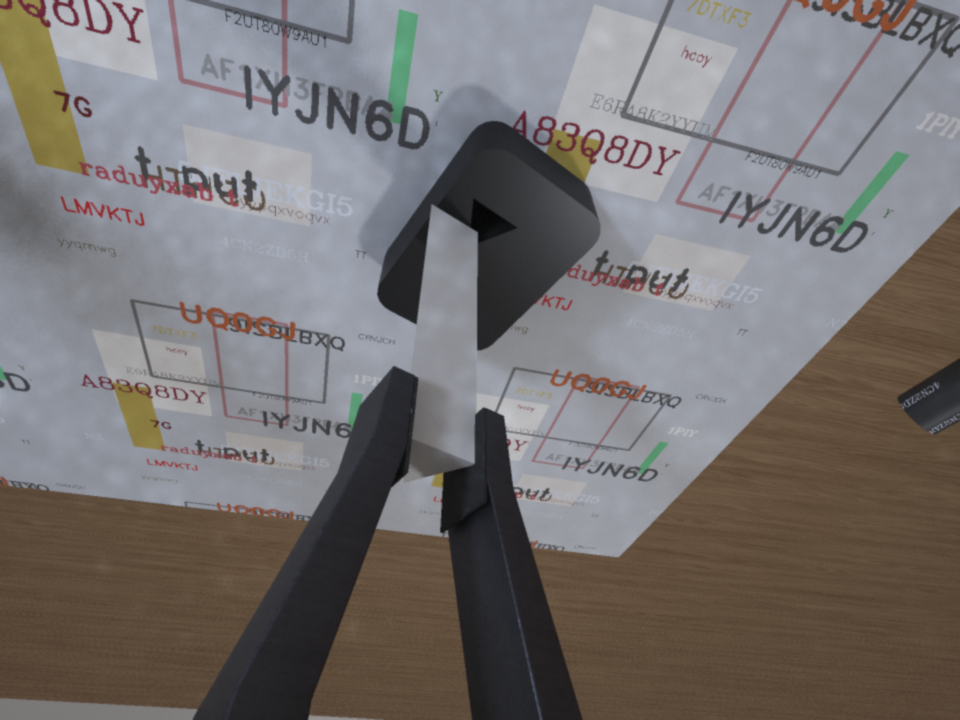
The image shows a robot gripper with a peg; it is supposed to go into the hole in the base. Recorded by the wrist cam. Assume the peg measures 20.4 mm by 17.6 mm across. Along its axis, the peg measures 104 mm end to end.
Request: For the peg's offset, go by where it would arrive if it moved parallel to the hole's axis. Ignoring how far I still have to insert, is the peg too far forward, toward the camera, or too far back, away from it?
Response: It's too far back.
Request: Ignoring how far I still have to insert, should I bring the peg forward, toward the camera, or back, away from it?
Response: I should bring it forward.
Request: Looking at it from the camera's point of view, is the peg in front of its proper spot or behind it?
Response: behind
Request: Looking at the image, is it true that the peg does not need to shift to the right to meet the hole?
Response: No
